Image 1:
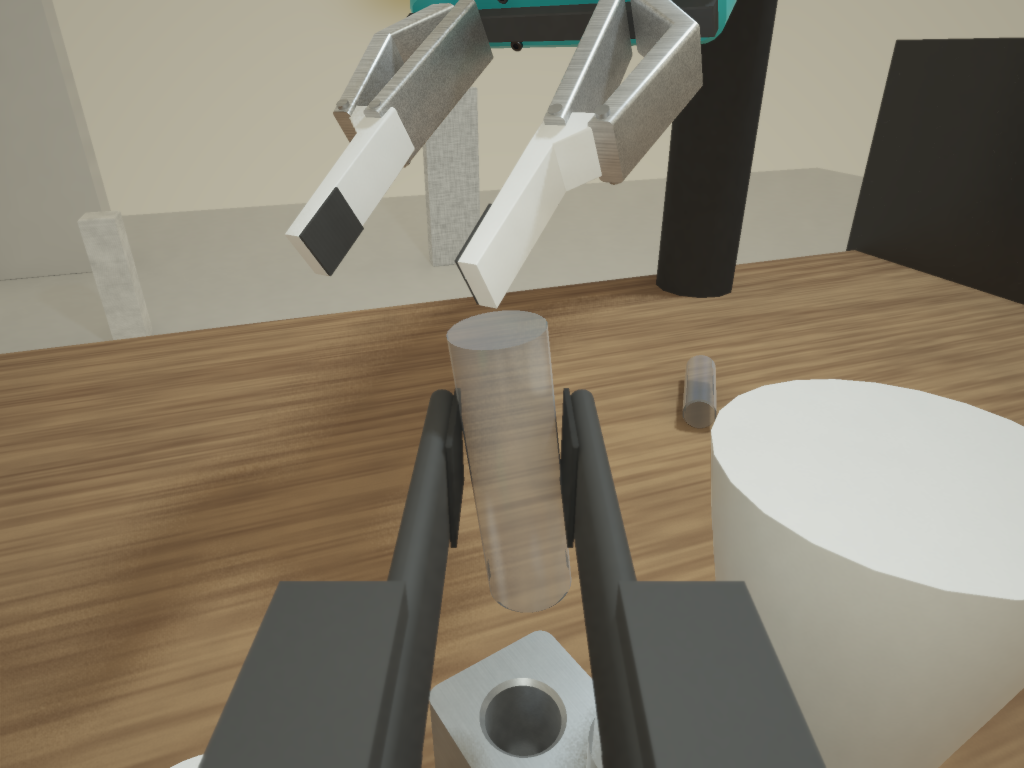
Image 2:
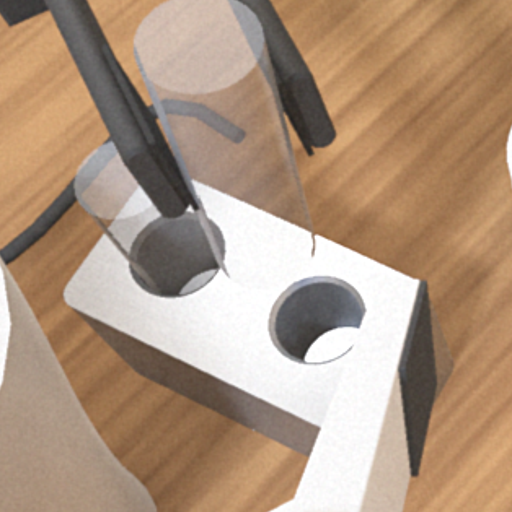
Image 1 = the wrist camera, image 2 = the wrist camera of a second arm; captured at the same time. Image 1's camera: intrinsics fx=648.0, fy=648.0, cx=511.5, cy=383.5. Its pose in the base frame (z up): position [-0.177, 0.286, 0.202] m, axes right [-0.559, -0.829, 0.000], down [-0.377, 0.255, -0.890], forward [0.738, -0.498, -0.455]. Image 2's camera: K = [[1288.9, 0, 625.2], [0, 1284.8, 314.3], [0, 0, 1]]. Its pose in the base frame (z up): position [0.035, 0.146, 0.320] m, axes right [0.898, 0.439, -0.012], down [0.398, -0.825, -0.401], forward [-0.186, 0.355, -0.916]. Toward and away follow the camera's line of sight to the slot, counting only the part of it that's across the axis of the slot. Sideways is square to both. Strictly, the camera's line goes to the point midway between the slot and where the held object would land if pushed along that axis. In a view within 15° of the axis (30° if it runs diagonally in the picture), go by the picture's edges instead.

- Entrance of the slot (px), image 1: (523, 715)
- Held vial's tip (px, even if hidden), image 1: (530, 583)
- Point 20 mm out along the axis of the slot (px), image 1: (523, 663)
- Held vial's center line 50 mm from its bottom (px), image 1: (506, 401)
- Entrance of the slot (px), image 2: (317, 319)
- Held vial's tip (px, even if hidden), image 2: (267, 249)
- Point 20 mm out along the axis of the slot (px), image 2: (296, 282)
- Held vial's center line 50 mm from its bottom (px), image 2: (219, 103)
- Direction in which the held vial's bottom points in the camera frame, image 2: [-0.09, 0.45, 0.89]
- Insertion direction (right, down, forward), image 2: [0.01, 0.40, 0.92]
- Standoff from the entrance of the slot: 43 mm
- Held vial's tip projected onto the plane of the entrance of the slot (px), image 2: (317, 332)
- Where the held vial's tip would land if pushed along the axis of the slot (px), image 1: (528, 704)
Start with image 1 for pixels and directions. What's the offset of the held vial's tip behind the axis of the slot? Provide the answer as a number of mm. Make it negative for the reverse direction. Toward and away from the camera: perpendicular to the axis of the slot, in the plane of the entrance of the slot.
3
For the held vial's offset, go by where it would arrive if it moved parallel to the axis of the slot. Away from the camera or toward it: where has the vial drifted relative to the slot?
Away from it
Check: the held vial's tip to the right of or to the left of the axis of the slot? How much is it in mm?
Right, 1 mm
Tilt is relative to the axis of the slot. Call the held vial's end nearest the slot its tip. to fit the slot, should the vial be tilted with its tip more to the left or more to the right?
left
